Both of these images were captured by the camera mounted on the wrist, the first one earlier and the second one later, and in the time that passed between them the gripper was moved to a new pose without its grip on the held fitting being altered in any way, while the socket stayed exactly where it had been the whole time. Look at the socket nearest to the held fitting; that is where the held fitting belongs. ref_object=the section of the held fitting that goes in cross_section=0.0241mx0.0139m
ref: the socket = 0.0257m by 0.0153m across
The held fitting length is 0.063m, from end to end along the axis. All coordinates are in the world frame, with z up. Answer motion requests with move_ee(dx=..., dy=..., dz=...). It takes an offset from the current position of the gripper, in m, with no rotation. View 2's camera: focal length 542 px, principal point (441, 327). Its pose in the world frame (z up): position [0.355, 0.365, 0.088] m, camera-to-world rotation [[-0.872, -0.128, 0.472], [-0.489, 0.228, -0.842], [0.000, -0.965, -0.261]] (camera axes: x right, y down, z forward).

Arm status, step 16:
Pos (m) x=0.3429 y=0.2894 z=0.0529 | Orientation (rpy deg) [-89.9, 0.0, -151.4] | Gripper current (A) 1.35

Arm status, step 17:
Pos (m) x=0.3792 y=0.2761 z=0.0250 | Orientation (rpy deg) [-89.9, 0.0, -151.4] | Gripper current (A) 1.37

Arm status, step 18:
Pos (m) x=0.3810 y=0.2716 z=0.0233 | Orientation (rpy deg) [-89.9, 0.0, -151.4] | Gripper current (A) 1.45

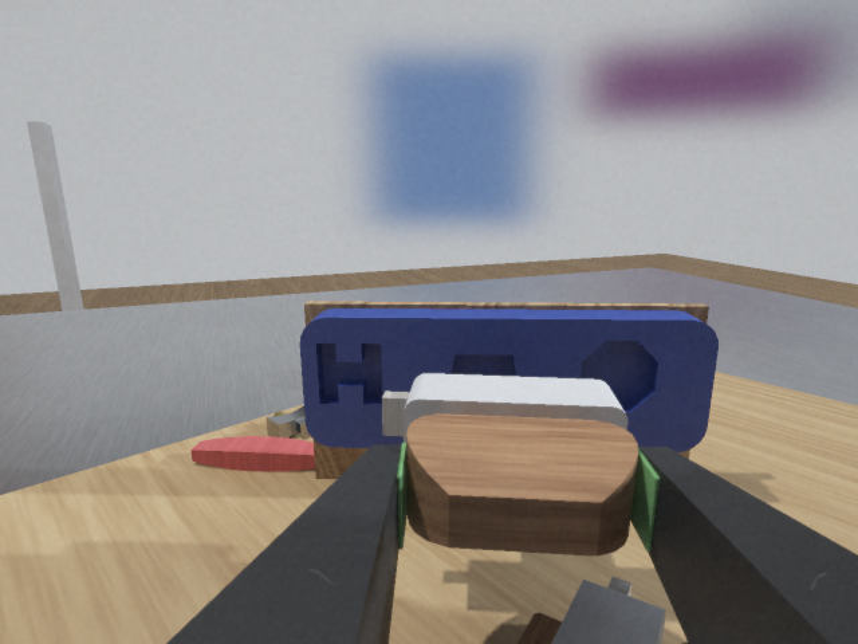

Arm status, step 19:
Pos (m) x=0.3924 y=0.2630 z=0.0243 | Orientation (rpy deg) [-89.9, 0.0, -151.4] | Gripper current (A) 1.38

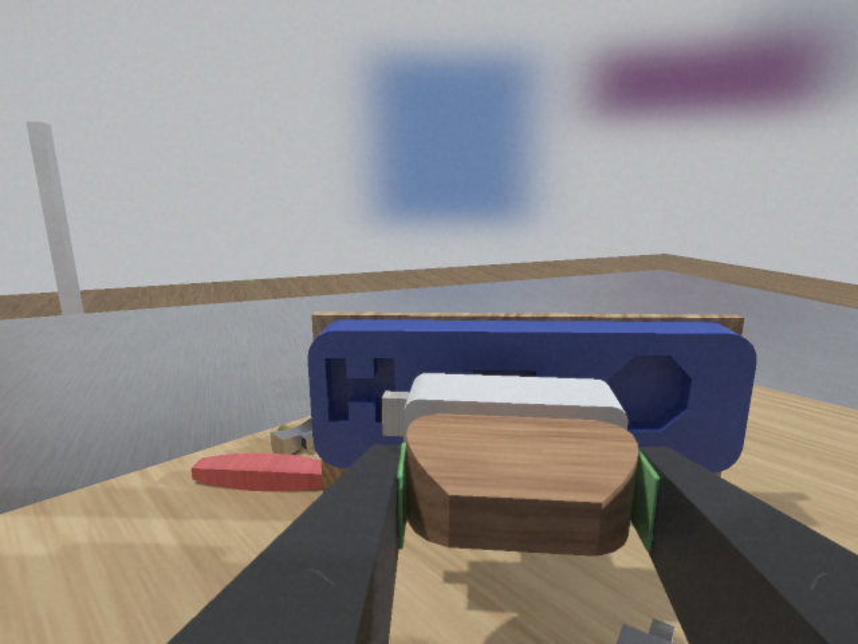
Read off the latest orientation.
[-89.9, 0.0, -151.4]
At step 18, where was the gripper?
x=0.3810 y=0.2716 z=0.0233
